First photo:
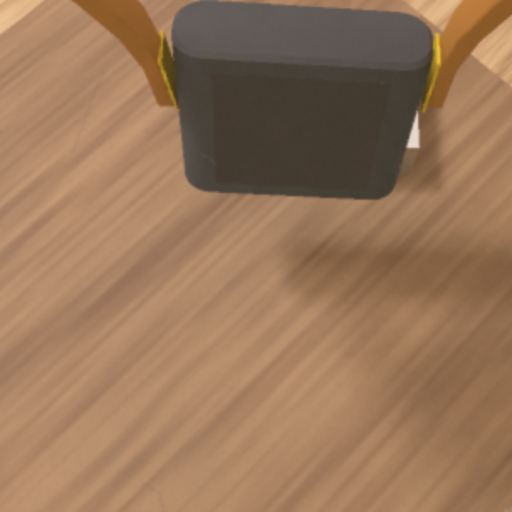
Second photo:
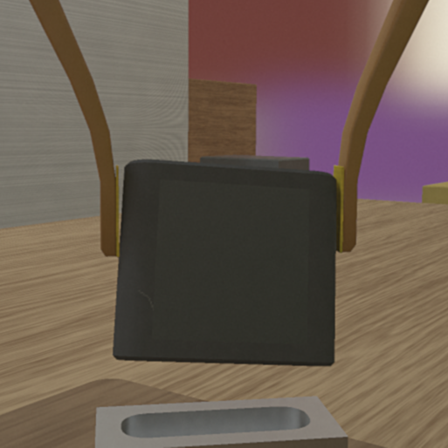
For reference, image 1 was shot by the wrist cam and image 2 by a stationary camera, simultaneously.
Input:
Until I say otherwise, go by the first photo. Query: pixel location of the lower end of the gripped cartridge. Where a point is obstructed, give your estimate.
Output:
[291, 171]

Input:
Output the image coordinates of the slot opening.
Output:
[304, 98]

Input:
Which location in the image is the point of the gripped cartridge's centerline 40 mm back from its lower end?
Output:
[302, 56]

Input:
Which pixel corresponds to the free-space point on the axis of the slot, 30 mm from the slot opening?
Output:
[304, 46]

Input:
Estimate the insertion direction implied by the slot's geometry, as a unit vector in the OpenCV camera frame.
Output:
[0.00, 0.34, 0.94]

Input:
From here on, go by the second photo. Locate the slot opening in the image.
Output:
[216, 421]

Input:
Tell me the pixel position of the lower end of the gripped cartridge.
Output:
[224, 362]

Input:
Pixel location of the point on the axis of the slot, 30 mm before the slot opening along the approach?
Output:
[217, 319]

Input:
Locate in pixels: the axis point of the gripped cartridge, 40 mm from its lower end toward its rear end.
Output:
[230, 199]

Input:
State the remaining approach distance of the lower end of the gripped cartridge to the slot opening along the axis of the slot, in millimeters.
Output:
28.2 mm

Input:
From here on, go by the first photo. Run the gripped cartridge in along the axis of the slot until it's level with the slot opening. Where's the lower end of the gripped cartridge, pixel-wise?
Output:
[292, 206]

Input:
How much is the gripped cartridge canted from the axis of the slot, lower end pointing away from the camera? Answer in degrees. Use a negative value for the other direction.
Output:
-15.5

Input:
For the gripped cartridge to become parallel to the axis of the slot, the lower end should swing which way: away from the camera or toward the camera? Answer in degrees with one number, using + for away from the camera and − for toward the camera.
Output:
+15.5

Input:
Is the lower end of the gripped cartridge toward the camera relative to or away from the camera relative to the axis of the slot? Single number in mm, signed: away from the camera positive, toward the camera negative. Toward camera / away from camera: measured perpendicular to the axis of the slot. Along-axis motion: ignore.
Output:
-34.7

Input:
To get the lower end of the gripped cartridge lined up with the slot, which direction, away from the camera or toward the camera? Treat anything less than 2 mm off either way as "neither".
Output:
away

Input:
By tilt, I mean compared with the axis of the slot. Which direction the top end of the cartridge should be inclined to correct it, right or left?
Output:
It should be inclined to the left.

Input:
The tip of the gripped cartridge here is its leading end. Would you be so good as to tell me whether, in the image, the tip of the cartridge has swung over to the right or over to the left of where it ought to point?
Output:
It has swung 4.6° over to the left.

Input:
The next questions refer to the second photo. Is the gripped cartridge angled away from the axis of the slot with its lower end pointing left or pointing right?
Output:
left
